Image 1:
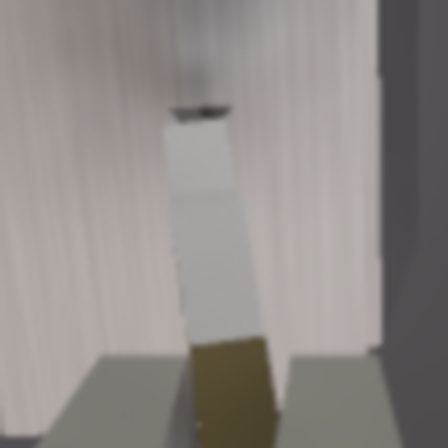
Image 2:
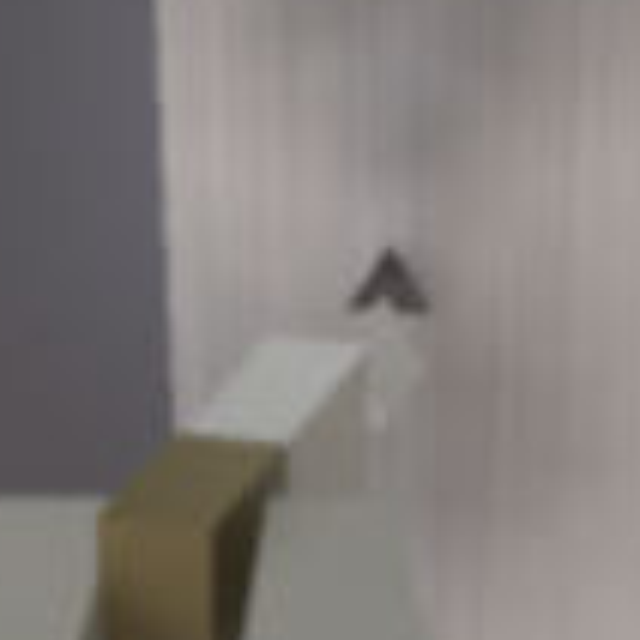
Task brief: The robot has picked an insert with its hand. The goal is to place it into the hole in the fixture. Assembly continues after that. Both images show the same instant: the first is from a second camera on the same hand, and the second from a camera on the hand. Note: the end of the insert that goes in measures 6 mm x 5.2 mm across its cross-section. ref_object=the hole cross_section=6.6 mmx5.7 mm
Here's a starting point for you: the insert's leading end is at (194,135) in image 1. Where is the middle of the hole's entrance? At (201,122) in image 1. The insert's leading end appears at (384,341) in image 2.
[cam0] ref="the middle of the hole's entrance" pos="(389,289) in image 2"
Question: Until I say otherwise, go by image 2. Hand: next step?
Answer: Tilt the insert's back end 10 degrees right and 5 degrees away from the camera, pivoting on its tip. Move the insert 0.7 mm left and 1.5 mm towards the camera. Then guide it straight in.
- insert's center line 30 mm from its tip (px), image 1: (228,362)
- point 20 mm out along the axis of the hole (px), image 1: (190,240)
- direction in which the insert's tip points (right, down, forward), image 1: [-0.20, -0.64, 0.74]
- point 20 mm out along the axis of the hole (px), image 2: (347,425)
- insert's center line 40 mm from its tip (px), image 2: (185,578)
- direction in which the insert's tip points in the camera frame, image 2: [0.23, -0.26, 0.94]
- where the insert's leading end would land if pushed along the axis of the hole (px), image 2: (394,310)
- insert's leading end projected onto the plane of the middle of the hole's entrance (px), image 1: (197,108)

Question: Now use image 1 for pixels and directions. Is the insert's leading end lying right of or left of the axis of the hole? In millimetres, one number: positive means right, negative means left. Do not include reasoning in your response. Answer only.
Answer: -0.5

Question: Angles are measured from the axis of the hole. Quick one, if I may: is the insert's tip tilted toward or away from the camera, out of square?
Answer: Toward
